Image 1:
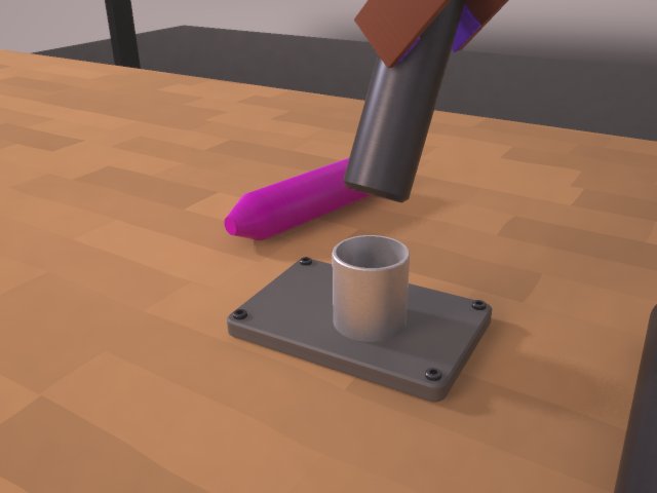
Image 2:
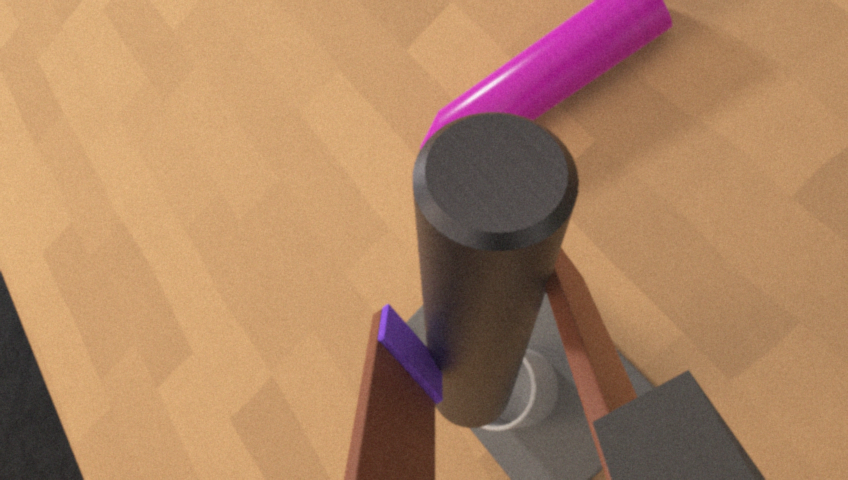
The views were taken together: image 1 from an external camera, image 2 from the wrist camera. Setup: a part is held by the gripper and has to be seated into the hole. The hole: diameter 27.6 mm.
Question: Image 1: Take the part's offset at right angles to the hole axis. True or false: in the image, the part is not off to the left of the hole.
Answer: True
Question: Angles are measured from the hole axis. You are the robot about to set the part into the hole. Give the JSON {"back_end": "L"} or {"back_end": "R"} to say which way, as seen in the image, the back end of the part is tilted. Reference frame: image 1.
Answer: {"back_end": "R"}
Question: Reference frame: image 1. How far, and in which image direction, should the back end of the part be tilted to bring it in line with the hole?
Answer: 15° to the left
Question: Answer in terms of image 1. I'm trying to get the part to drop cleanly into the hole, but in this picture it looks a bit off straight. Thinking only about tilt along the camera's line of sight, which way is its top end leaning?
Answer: Away from the camera
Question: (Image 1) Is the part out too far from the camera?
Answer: No
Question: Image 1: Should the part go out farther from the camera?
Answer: Yes
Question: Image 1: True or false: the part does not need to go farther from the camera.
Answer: False
